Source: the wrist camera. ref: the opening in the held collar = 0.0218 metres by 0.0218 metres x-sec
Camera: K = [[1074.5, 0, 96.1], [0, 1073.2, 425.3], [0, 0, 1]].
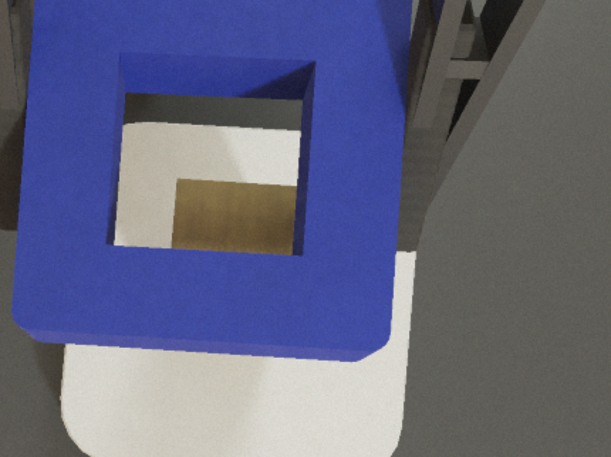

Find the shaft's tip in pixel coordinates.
[235, 245]
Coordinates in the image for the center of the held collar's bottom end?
[207, 183]
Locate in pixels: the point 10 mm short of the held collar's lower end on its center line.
[209, 160]
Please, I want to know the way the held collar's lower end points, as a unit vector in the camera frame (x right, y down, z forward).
[0.08, 0.04, 1.00]
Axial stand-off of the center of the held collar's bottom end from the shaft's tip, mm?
Hard to tell from nearly end-on: roughly 4 to 20 mm. A look from the side would settle it.
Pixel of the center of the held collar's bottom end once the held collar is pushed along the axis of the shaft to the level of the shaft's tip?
[205, 209]
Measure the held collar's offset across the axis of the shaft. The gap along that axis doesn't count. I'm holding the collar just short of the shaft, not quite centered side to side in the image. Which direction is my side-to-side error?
Leftward.
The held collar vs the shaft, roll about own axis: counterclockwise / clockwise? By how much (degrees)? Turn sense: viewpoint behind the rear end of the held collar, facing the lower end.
counterclockwise, 1 deg
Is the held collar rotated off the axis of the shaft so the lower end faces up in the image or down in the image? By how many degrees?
0 deg
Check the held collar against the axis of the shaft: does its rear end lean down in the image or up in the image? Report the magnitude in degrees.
0 deg
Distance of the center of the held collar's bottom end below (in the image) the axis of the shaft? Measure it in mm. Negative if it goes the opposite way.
-5
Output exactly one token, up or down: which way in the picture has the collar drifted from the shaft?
up
